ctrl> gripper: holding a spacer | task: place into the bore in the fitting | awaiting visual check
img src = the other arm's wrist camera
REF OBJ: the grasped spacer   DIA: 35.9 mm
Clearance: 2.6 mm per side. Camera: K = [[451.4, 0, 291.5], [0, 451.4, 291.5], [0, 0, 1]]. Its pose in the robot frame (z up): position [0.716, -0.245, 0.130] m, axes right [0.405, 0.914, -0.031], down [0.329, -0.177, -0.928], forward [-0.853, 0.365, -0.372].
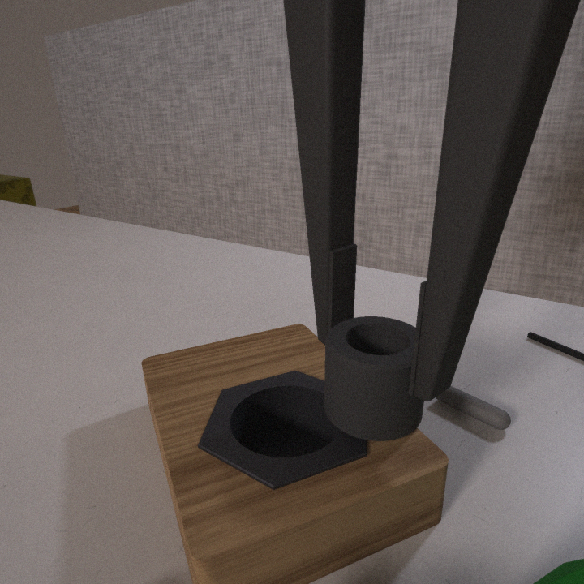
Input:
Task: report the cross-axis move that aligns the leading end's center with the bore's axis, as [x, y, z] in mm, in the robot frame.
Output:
[-9.6, -30.8, 0.0]

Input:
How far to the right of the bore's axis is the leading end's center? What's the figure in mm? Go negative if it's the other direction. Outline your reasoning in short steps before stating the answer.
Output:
Leading end at (372, 407), bore at (286, 417)
Gap along the axis ≈ 0.9 mm
Pushed straight in, it lands at (372, 409)
Its miss has a component of 86.0 px to the right
Scale that way ≈ 2.72 px/mm
Offset = 86.0 / 2.72 = 31.6 mm
Final answer: 31.6

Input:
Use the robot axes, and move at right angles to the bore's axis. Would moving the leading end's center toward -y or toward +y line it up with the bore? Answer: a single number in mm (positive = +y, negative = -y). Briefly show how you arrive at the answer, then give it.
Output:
Move to the right ≈ -31.7 mm, along [0.47, 0.88, 0.00]
Move further from the camera ≈ -6.2 mm, along [-0.88, 0.47, 0.00]
y: -31.7 × 0.88 + -6.2 × 0.47 = -30.8 mm
Final answer: -30.8

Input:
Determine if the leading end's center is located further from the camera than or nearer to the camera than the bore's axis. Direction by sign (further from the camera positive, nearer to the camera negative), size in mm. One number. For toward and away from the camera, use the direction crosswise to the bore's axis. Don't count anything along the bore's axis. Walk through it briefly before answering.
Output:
Leading end at (372, 407), bore at (286, 417)
Gap along the axis ≈ 0.9 mm
Pushed straight in, it lands at (372, 409)
Its miss has a component of 10.4 px further from the camera
Scale that way ≈ 1.68 px/mm
Offset = 10.4 / 1.68 = 6.2 mm
Final answer: 6.2

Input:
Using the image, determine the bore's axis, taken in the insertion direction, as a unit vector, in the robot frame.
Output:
[0.00, 0.00, -1.00]

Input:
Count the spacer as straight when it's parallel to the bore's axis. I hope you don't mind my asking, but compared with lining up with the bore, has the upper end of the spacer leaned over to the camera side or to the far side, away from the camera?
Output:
Camera side

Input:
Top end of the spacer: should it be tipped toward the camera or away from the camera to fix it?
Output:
away

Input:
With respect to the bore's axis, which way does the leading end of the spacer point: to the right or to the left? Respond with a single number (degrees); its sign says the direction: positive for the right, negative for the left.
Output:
-1

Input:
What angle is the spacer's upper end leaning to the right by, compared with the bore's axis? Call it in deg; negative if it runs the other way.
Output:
1
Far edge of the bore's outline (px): (290, 385)
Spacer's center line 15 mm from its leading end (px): (374, 373)
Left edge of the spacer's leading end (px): (324, 405)
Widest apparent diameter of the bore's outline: 113 px
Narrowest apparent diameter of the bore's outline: 71 px
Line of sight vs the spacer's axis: 52°
